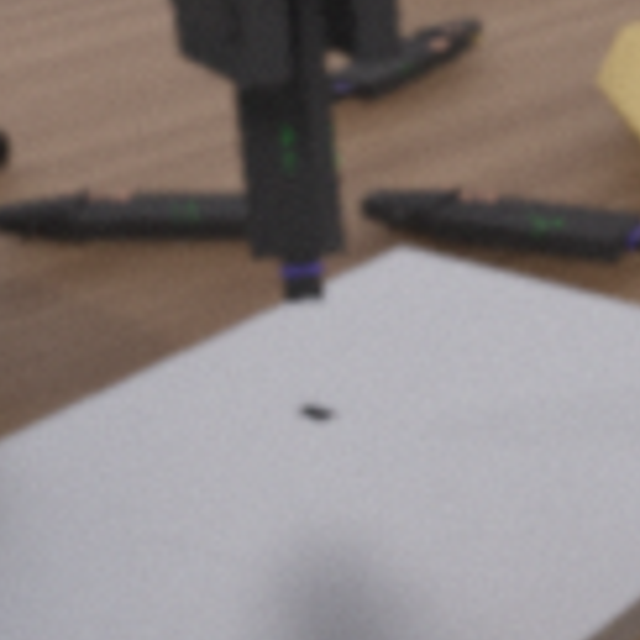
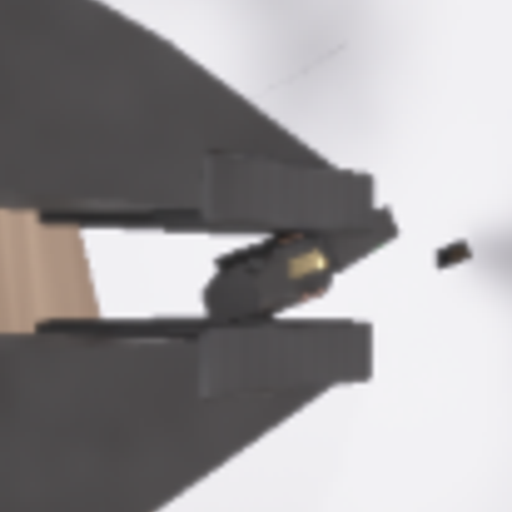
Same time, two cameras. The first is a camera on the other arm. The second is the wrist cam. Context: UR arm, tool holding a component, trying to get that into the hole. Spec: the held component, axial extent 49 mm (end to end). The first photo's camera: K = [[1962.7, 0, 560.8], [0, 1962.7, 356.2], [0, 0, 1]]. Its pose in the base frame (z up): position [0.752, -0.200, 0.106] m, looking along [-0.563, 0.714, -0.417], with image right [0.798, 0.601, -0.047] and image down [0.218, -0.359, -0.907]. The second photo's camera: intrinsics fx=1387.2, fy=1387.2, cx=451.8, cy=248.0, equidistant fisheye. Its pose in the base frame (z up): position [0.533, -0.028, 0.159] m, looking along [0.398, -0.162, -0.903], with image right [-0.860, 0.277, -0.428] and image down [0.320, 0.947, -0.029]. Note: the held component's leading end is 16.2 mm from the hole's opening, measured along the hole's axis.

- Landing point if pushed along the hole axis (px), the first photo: (317, 431)
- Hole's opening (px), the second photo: (451, 254)
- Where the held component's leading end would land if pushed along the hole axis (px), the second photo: (420, 237)

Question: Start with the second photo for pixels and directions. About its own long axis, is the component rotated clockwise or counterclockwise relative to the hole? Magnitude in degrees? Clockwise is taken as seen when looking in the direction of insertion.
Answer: Hard to tell from this view: somewhere between 4° clockwise and 29° counterclockwise. I'd look again from closer, or from another side.
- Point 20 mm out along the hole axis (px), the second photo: (373, 250)
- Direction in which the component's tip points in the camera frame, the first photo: [0.09, 0.99, 0.10]
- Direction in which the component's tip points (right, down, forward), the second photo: [0.14, -0.12, 0.98]
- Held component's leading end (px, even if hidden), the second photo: (356, 232)
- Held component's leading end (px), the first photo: (303, 302)

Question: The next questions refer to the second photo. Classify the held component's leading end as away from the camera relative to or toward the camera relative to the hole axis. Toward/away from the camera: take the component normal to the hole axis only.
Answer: Away

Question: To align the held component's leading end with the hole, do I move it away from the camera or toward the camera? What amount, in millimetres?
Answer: Toward, 4.5 mm

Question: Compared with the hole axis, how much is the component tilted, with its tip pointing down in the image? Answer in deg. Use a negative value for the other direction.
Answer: -7

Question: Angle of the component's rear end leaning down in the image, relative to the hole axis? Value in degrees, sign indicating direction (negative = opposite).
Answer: 7
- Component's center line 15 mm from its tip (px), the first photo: (289, 167)
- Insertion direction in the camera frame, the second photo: [0.43, 0.03, 0.90]
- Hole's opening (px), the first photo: (316, 413)
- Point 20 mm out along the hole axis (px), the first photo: (298, 254)

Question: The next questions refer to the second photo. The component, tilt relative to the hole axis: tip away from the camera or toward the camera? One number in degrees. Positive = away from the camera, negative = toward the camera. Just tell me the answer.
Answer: 18

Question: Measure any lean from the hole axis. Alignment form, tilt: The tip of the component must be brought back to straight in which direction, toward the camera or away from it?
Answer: The tip must be brought back 18° toward the camera.

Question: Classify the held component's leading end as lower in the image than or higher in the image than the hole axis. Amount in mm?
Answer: Higher, 1.8 mm

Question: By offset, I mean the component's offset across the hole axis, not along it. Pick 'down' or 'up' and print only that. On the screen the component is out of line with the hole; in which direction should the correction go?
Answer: down

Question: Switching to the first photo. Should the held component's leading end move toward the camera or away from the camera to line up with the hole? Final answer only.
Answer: Away

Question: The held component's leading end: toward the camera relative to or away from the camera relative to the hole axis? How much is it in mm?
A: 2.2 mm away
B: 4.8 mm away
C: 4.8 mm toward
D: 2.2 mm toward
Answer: C
